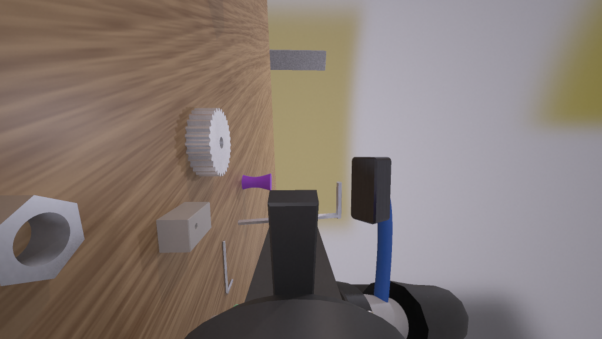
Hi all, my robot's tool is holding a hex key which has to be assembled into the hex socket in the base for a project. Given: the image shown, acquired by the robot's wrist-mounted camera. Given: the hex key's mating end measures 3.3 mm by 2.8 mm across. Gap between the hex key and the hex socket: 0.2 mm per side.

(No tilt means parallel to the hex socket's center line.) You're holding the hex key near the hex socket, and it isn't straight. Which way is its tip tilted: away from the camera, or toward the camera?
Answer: toward
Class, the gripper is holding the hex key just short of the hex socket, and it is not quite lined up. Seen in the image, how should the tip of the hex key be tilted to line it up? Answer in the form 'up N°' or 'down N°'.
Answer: up 4°
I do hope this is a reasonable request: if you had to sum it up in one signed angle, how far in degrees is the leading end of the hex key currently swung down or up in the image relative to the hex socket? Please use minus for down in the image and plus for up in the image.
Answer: -4°
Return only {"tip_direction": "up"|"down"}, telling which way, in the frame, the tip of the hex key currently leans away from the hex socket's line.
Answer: {"tip_direction": "down"}
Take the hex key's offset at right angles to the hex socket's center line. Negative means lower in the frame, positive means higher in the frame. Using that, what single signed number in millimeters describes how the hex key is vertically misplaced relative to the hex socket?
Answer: +1.8 mm
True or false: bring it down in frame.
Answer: True
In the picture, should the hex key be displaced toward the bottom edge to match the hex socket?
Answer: Yes
